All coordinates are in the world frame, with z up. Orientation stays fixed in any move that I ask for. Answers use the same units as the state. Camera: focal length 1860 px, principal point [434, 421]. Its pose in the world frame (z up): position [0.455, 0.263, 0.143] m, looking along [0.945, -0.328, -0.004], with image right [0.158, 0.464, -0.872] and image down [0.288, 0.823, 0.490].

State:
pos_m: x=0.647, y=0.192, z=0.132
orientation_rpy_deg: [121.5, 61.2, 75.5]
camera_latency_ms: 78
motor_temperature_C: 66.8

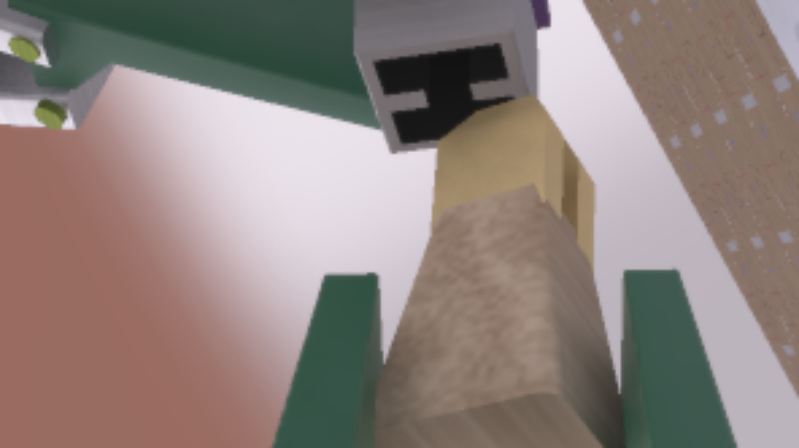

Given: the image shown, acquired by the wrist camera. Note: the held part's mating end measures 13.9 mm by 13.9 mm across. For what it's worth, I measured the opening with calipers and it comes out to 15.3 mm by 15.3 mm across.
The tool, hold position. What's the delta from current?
x=0.000, y=0.000, z=0.000
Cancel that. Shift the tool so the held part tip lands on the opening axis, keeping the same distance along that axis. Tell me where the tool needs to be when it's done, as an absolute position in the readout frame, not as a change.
x=0.645, y=0.188, z=0.139
